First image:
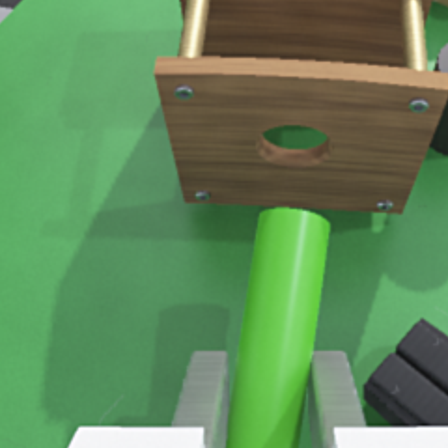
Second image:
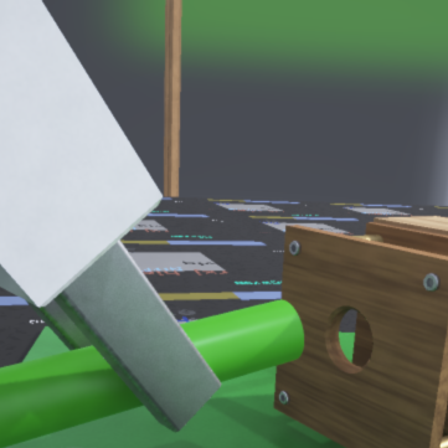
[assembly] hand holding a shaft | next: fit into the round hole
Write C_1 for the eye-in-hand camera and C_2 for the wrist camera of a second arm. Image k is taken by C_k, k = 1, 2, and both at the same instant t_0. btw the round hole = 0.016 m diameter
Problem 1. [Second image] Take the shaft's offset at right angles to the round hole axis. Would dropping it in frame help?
Yes
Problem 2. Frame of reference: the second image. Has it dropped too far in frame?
No
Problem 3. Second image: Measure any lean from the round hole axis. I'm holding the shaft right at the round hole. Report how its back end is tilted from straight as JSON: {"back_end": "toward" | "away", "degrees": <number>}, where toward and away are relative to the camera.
{"back_end": "away", "degrees": 8}
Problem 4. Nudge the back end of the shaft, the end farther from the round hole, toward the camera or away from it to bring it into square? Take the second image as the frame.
Toward the camera
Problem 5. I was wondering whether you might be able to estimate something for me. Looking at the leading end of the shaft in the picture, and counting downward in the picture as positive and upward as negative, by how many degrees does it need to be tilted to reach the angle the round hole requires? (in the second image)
+5°
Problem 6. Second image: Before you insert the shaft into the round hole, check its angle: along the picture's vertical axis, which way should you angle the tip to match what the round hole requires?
Down
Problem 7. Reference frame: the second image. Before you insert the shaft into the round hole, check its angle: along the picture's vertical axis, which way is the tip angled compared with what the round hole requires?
Up
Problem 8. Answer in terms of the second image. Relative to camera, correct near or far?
Far
